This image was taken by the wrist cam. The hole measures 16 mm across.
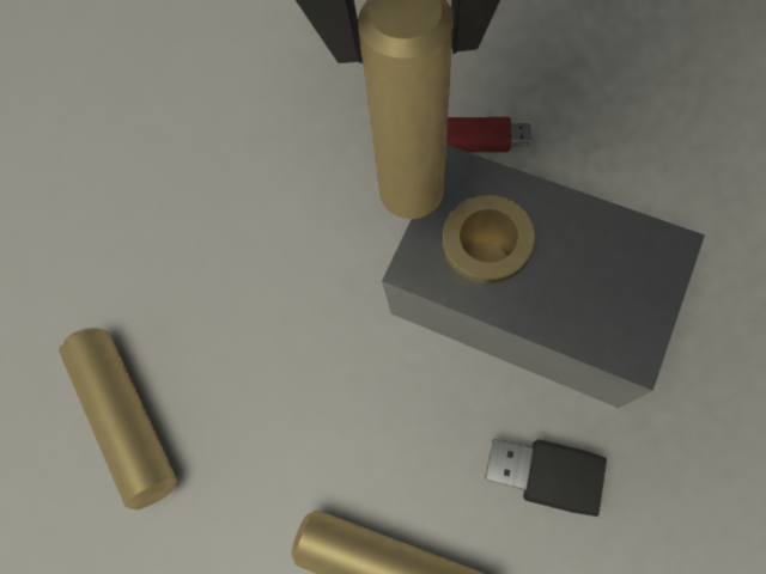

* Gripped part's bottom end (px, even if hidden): [411, 194]
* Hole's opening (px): [488, 235]
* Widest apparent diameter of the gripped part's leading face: 47 px
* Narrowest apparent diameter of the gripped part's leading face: 41 px
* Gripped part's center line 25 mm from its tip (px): [409, 134]
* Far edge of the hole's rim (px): [488, 209]
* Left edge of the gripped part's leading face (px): [388, 193]
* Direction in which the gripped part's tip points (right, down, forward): [0.05, 0.36, 0.93]
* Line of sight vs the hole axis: 24°
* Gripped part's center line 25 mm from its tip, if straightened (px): [405, 139]
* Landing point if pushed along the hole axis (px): [415, 228]
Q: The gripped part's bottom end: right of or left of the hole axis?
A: Left
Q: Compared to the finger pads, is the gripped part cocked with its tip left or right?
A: Left
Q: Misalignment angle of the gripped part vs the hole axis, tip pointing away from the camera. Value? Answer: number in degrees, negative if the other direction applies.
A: -3
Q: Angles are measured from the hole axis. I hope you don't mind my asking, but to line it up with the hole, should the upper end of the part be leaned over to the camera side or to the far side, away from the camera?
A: Camera side
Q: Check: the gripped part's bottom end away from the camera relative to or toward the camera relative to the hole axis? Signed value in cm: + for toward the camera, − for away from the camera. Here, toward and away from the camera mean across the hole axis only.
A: -0.17
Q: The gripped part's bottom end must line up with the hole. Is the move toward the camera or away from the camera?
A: Toward
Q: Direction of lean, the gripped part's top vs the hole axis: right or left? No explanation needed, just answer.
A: Right
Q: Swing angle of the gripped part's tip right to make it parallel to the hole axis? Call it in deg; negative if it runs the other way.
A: 2
